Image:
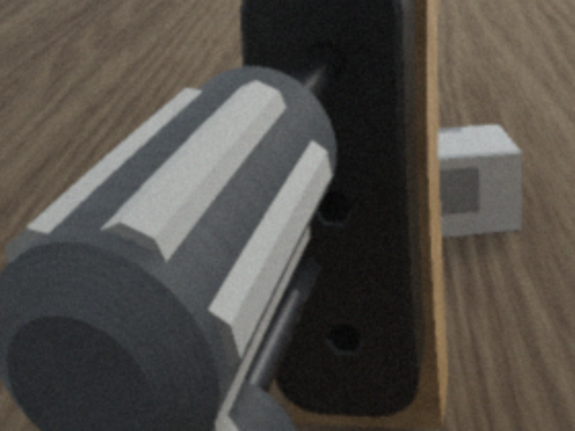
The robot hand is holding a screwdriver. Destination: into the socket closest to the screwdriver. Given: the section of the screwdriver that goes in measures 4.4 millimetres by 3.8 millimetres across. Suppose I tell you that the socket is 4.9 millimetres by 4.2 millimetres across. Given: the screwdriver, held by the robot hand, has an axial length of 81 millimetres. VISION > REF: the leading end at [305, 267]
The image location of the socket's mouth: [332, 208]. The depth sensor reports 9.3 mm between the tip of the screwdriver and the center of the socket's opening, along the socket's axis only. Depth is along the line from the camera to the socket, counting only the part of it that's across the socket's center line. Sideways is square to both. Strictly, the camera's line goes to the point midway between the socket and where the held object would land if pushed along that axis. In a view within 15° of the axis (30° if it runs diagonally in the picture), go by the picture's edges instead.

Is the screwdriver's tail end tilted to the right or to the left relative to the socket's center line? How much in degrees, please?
1.1° left
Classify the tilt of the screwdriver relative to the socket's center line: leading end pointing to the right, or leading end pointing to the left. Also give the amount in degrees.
1.1° right
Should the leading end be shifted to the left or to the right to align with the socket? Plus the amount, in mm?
0 mm
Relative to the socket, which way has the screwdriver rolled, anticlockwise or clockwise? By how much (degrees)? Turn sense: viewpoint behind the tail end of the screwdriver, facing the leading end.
3.0° anticlockwise
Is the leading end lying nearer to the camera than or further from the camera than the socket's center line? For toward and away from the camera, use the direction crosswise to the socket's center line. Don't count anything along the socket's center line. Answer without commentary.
further
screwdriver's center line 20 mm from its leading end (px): [267, 344]
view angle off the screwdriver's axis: 28.6°
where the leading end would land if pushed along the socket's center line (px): [319, 237]
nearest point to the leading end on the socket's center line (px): [319, 237]
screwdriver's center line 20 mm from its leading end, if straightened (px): [269, 347]
